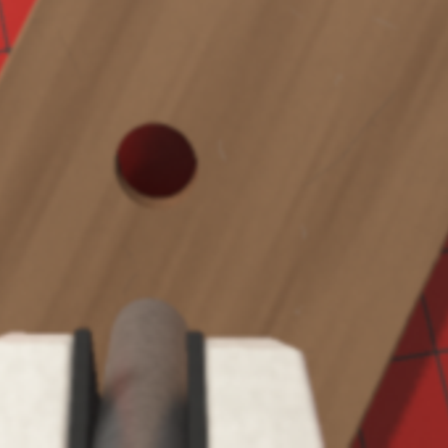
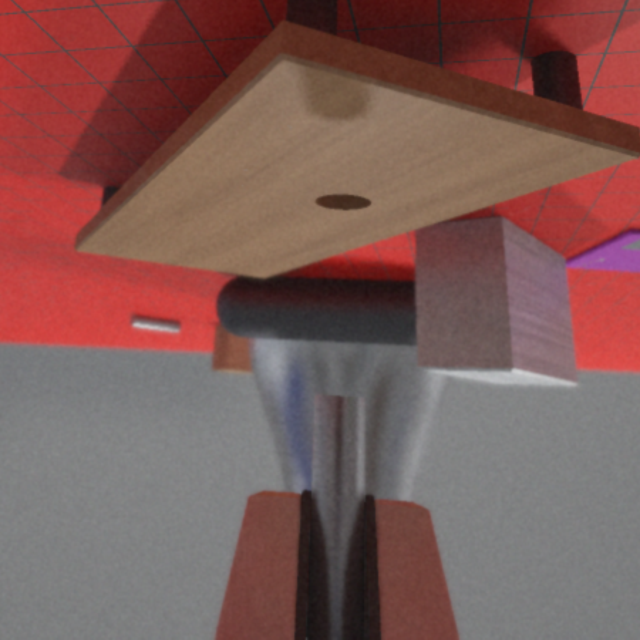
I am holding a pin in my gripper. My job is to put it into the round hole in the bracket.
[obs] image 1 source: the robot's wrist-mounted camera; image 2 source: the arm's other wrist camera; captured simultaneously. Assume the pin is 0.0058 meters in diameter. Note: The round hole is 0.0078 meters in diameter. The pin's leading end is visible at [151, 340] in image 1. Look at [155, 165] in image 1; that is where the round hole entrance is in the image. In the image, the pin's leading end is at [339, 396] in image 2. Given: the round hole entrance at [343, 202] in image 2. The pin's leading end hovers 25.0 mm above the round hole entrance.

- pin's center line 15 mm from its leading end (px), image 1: [142, 438]
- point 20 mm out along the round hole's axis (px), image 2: [339, 354]
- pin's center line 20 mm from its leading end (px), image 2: [335, 602]
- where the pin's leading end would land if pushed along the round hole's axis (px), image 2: [343, 189]
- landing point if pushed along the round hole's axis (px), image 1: [159, 234]
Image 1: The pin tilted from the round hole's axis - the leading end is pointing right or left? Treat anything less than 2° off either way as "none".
none
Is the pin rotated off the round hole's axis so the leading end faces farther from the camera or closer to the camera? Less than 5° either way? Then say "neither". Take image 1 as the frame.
neither
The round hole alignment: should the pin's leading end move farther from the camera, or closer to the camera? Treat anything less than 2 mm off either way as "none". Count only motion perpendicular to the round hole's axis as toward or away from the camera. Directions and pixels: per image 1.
closer
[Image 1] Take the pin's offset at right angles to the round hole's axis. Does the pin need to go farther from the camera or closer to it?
Closer to the camera, by 6.0 mm.
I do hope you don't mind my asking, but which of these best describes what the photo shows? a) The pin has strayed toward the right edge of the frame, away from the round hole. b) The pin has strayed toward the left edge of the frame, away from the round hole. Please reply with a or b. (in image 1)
a
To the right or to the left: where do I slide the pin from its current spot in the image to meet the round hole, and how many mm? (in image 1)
To the left, 1.0 mm
